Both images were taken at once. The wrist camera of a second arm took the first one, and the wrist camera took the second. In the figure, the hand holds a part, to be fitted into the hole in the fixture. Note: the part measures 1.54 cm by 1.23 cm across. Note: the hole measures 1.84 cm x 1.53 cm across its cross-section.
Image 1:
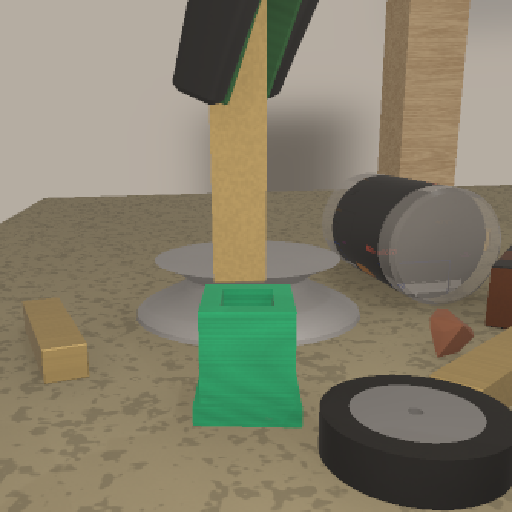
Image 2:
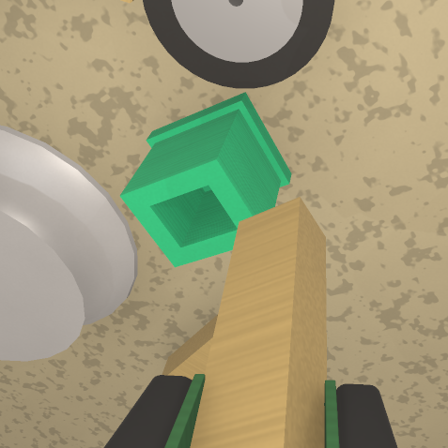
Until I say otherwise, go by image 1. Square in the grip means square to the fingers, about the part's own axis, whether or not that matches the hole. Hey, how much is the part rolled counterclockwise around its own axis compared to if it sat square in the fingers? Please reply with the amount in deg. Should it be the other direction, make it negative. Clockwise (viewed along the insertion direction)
28
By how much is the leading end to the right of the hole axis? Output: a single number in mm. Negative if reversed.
-2.2
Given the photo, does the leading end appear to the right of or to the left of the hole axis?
left
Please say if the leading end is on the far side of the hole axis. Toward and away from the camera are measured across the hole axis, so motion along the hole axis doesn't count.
no
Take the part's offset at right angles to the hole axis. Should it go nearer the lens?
No
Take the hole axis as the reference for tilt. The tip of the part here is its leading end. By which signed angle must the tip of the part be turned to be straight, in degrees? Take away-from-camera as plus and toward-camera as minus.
-4°
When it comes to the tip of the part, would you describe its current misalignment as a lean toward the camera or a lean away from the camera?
Away
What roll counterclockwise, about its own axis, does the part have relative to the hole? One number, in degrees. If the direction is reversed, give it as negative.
3
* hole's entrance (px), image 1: (247, 297)
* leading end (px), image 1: (238, 273)
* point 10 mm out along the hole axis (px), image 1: (247, 264)
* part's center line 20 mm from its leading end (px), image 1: (238, 192)
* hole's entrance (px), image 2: (193, 217)
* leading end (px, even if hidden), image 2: (282, 228)
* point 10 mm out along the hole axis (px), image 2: (182, 243)
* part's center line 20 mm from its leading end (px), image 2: (275, 293)
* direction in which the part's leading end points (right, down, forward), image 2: [0.07, -0.52, 0.85]
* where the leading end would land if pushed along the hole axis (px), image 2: (289, 192)
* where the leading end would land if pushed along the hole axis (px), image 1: (239, 326)
